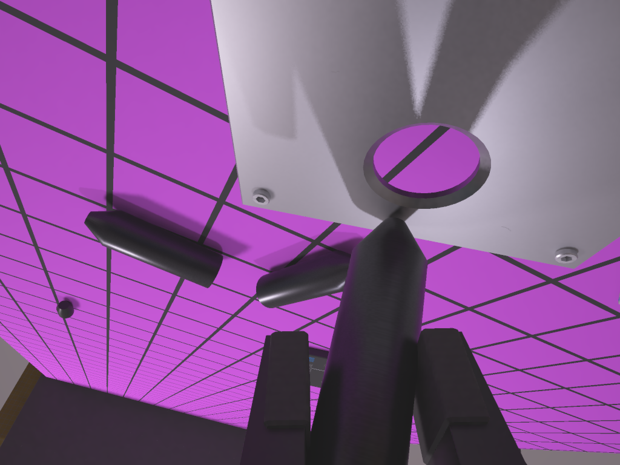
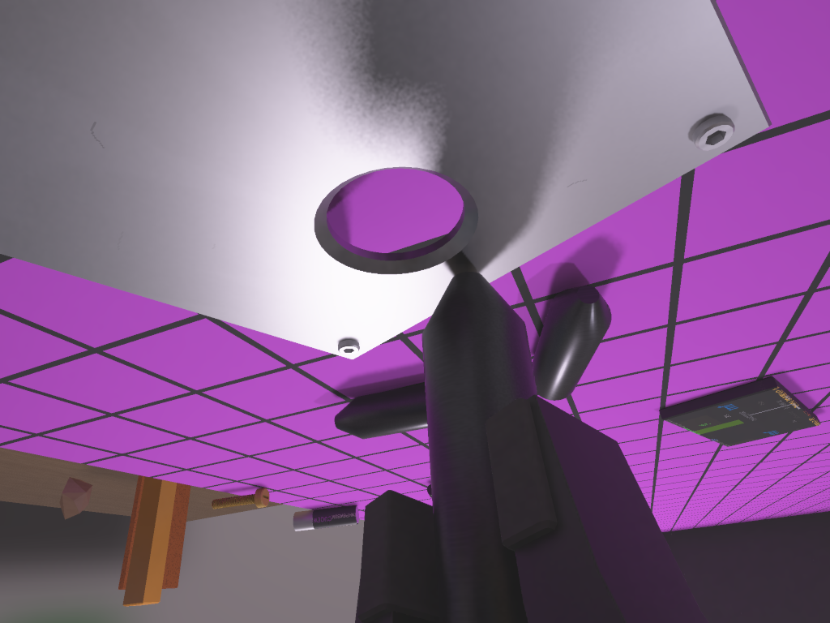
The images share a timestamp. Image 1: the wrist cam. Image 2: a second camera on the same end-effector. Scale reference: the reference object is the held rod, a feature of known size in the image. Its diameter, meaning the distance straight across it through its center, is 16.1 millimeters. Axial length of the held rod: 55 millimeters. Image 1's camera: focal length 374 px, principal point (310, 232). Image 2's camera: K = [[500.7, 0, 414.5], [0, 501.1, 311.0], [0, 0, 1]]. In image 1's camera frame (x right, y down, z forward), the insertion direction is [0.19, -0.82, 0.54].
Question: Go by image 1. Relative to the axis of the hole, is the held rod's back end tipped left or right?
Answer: left
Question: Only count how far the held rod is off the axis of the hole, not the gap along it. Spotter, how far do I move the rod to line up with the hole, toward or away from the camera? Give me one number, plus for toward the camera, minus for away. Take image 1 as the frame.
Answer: +16.3 mm
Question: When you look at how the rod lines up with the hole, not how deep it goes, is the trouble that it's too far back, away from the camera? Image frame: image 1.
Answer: Yes
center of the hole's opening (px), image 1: (423, 171)
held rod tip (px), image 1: (394, 224)
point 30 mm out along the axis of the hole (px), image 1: (417, 319)
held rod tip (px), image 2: (467, 280)
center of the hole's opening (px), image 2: (397, 228)
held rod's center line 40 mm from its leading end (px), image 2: (498, 549)
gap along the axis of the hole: 1.2 mm
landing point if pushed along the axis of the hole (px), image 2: (466, 274)
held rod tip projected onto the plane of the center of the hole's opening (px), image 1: (394, 220)
